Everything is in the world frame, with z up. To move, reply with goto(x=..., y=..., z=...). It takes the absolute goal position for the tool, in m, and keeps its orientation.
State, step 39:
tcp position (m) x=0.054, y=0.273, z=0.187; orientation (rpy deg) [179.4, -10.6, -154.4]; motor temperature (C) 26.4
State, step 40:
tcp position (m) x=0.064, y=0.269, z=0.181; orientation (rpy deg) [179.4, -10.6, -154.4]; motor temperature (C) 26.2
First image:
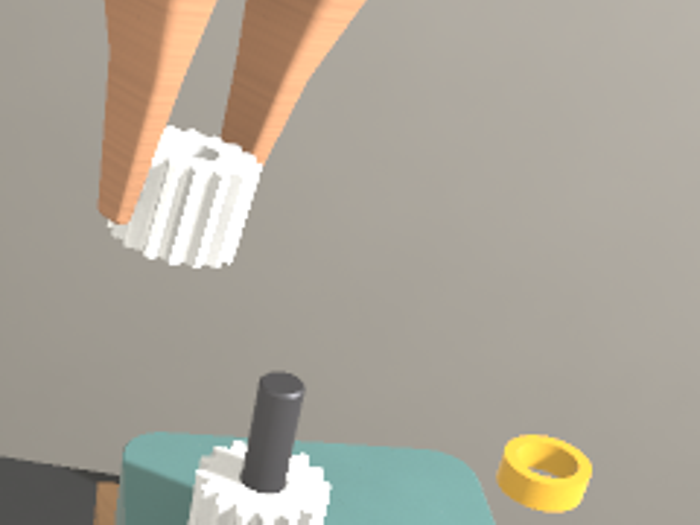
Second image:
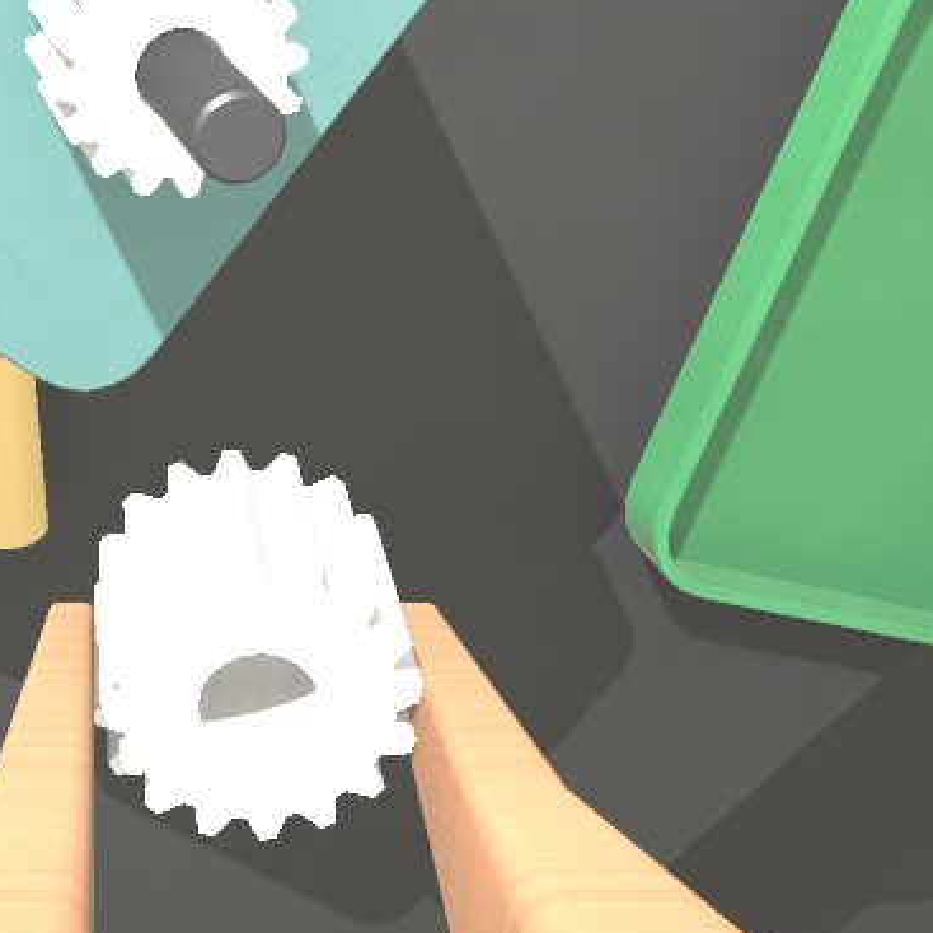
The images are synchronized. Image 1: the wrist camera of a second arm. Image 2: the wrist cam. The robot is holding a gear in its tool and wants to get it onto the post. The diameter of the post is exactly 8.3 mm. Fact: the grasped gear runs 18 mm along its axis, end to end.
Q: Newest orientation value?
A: [179.4, -10.6, -154.4]

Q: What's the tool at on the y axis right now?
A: 0.269

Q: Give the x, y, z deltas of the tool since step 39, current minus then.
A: x=0.010, y=-0.004, z=-0.006

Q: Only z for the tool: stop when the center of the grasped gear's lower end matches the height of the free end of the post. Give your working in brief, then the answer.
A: Now at x=0.064, y=0.269, z=0.181
Move by x=0.000, y=0.000, z=-0.011
x: 0.064 + 0.000 = 0.064
y: 0.269 + 0.000 = 0.269
z: 0.181 - 0.011 = 0.170
So: goto(x=0.064, y=0.269, z=0.170)
